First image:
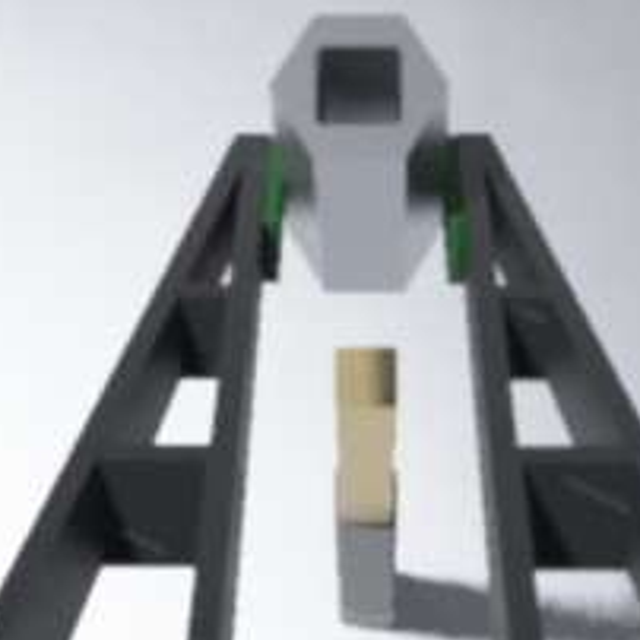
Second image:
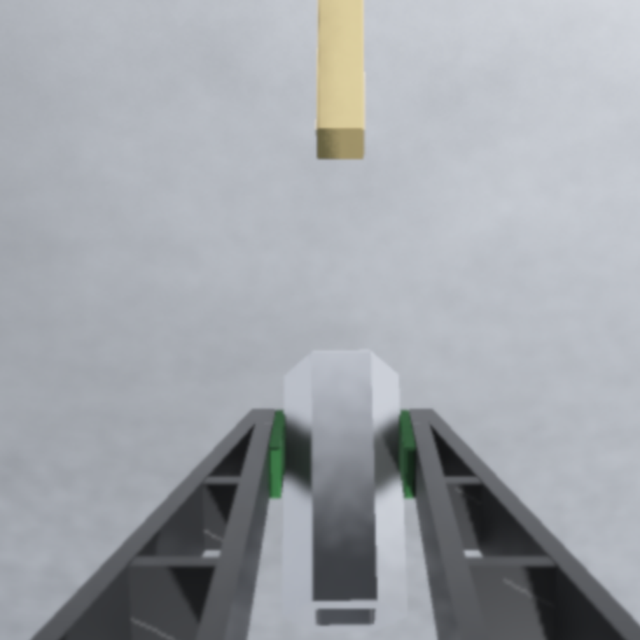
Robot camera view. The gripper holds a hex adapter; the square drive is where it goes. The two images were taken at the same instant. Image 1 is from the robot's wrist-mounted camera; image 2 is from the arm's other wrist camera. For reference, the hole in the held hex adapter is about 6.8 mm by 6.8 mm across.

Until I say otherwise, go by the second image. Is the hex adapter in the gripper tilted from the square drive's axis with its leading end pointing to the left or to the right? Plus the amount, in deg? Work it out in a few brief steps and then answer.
Leading end at [341, 373]
30 mm back along its center line: [344, 609]
If it were straight, that would be at [341, 607]
The difference has a component of 3.8 px to the right
At about 8.87 px/mm, that's 3.8 / 8.87 = 0.4 mm
Its rear end leans asin(0.4 / 30) = 1° that way, so its leading end points to the left
Answer: Left, 1°
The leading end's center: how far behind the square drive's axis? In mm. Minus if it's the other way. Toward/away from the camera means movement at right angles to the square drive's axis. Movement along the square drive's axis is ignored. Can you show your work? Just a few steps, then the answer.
The second image: leading end at [341, 373], square drive at [340, 144]
The first image: leading end at [364, 228], square drive at [366, 376]
Let g be the gap along the axis, d the offset away from the second image's camera, and s the offset to the right in the second image
s ≈ 0.1 mm
In the second image it looks 27.5 mm out along the axis: 0.77 g + 0.64 d = 27.5
In the first image it looks 13.0 mm out along the axis: 0.28 g + 0.96 d = 13.0
Solving: g = 32.3 mm, d = 4.1 mm
Answer: 4.1
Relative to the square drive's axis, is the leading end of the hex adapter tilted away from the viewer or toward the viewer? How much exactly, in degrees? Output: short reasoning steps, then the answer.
If it were straight, the hex adapter would be seen about 61° from end-on
It's seen about 62° from end-on
Its rear end leans 62 - 61 = 1° away from the viewer, so its leading end points toward the viewer
Answer: Toward, 1°
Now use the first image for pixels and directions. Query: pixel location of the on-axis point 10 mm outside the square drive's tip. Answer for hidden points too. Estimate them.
[366, 348]
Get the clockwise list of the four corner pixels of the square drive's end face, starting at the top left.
[335, 346], [396, 346], [397, 407], [334, 407]
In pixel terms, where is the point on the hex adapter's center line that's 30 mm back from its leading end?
[359, 89]
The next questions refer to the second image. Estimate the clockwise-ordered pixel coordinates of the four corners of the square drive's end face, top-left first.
[315, 128], [364, 128], [364, 159], [316, 159]
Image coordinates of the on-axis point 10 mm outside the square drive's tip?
[340, 206]
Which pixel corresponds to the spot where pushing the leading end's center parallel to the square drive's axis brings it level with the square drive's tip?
[341, 165]
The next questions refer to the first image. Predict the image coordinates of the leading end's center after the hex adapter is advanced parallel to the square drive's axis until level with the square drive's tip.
[364, 334]
